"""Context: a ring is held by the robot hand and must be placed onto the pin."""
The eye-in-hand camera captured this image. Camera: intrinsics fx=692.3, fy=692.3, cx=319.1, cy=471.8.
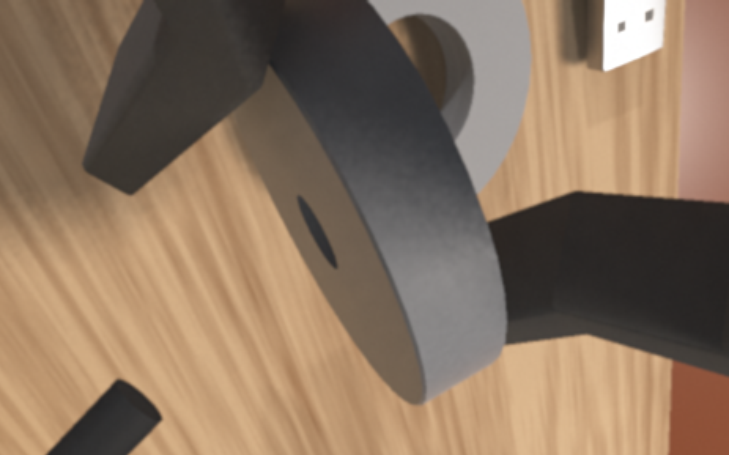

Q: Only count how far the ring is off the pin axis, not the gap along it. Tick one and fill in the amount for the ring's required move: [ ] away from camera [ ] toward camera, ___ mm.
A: Toward camera, 1.3 mm

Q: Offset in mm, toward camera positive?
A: -1.3 mm

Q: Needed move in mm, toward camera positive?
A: 1.3 mm

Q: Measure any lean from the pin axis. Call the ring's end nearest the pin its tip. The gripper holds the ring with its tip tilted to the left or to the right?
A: The tip is tilted to the left.

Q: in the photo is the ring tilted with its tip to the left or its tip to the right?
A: left

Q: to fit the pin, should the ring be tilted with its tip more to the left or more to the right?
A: right

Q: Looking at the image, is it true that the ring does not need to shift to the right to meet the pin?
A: Yes

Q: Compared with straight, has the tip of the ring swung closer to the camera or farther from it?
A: closer

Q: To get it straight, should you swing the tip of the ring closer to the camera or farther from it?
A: farther

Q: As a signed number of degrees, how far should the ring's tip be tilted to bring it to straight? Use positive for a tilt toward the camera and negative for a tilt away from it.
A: -6°
